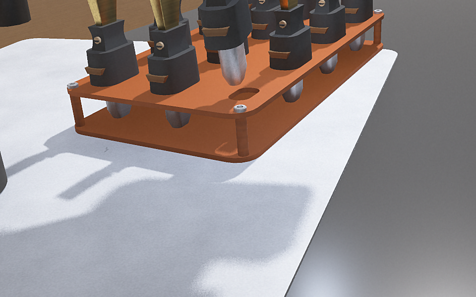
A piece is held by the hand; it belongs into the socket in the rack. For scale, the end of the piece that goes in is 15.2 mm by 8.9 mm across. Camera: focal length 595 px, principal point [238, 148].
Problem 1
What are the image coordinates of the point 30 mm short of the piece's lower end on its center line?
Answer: [225, 17]
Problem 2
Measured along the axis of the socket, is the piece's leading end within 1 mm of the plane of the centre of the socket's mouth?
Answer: No
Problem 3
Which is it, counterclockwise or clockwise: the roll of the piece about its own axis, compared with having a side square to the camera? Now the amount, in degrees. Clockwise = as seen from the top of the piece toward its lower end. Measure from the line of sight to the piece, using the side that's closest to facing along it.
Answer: Clockwise, 21 degrees
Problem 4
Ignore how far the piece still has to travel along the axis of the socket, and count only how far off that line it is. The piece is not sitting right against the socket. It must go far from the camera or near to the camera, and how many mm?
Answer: Far from the camera, by 3 mm.
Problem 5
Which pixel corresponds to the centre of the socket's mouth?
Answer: [243, 93]
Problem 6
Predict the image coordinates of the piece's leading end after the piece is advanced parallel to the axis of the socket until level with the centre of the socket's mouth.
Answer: [237, 96]
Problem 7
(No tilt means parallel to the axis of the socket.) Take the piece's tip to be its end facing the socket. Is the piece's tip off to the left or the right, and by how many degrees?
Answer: The right, 5°
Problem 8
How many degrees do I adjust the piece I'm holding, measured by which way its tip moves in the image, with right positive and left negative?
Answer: -5°
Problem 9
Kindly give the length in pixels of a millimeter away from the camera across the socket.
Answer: 0.7
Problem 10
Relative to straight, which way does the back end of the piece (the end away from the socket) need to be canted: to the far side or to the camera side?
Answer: Far side
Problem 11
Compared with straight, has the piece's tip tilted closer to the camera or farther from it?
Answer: Farther from the camera.
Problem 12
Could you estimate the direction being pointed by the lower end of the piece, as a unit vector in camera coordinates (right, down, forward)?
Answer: [0.15, 0.85, 0.51]
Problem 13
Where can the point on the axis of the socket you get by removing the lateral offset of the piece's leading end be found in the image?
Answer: [242, 78]
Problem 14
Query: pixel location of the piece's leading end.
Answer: [236, 80]
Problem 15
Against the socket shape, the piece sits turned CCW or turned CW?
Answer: CCW
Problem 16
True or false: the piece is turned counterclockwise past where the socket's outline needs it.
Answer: True
